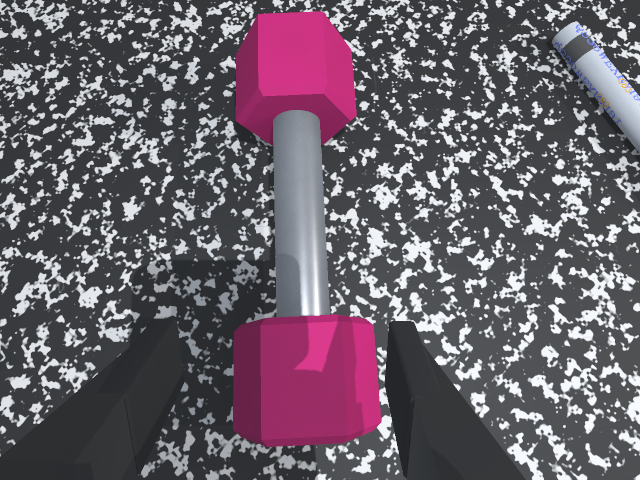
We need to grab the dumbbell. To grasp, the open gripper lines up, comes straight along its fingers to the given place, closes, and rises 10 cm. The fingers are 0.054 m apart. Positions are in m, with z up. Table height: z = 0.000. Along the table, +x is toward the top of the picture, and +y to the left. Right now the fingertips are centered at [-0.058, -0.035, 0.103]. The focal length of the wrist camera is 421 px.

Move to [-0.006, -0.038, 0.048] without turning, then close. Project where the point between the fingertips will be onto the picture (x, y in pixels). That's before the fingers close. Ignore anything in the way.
[305, 227]

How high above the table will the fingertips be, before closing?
0.048 m

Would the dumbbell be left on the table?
Yes
